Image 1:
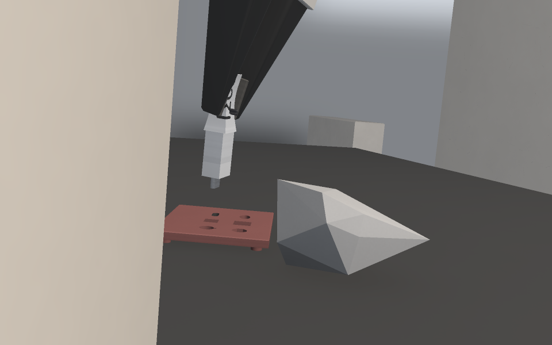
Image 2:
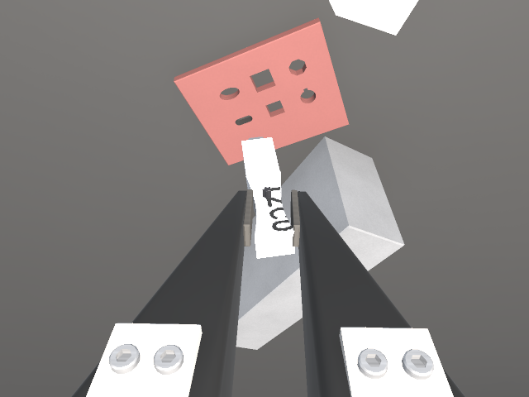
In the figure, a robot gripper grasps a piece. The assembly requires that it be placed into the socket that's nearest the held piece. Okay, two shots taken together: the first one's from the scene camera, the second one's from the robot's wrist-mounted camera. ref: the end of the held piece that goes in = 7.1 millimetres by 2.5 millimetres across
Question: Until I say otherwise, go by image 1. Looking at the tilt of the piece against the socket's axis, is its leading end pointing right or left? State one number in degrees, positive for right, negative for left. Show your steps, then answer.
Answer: Leading end at [214, 187]
30 mm back along its center line: [220, 127]
If it were straight, that would be at [218, 127]
The difference has a component of 1.6 px right
At about 2.05 px/mm, that's 1.6 / 2.05 = 0.8 mm
Its back end leans asin(0.8 / 30) = 2° that way, so its leading end points left
Final answer: -2
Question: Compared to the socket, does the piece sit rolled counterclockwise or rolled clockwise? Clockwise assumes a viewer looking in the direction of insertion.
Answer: Clockwise
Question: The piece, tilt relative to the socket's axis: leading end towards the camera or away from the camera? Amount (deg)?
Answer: 4° away
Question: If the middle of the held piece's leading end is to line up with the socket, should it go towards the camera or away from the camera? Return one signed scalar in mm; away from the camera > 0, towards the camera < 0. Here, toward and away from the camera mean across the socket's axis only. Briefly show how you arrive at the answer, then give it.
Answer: Image 1: leading end at [214, 187], socket at [215, 214]
Image 2: leading end at [255, 139], socket at [243, 120]
Let g be the gap along the axis, d the offset away from image 1's camera, and s the offset to the right in image 1
s ≈ -1.3 mm
In image 1 it looks 13.6 mm out along the axis: 0.98 g + 0.21 d = 13.6
In image 2 it looks 4.6 mm across the axis (right is positive): -0.88 d - 0.47 s = 4.6
Solving: g = 14.8 mm, d = -4.5 mm
Final answer: 4.5
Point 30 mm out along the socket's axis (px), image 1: [219, 156]
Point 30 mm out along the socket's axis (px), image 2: [246, 166]
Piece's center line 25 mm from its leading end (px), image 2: [263, 179]
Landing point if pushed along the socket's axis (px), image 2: [253, 118]
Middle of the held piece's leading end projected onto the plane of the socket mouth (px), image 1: [212, 216]
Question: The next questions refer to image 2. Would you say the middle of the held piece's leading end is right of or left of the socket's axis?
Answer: Right
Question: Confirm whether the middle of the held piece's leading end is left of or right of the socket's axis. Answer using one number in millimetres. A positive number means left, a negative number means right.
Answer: -4.6
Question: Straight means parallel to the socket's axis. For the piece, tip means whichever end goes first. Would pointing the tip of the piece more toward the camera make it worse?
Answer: No
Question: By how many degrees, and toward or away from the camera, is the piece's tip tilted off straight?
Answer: 3 degrees, away from the camera.
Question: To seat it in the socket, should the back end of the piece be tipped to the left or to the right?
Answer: left
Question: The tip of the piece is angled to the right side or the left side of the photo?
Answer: It is angled to the left side.
